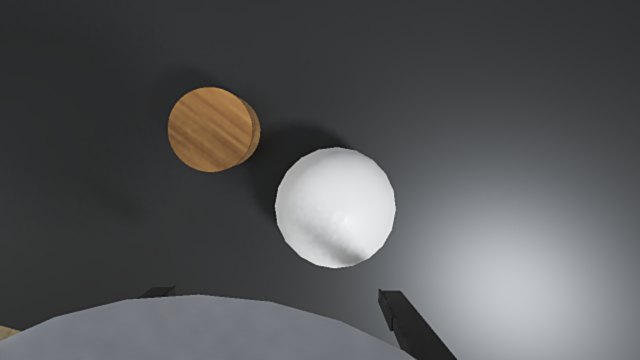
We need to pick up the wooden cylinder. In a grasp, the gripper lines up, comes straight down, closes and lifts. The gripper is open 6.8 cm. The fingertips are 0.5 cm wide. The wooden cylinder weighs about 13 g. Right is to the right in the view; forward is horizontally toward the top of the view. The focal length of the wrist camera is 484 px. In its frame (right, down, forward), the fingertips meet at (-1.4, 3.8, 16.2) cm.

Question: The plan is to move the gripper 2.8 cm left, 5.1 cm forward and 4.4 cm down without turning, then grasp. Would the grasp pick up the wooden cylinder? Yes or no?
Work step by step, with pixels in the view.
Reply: Open fingertips: (132, 138) and (296, 141)
Their height above the table: 0.7 cm
Way in: clear.
The fingers overlap it by 2.2 cm from their tips.
Width at the pads: 3.0 cm
Once gripped, the pads press on it about 10° from head-on.
Weight: about 13 g
Center of mass: (217, 130), 0.4 cm horizontally from the middle of where it's gripped
The pads can hold that.
Answer: Yes
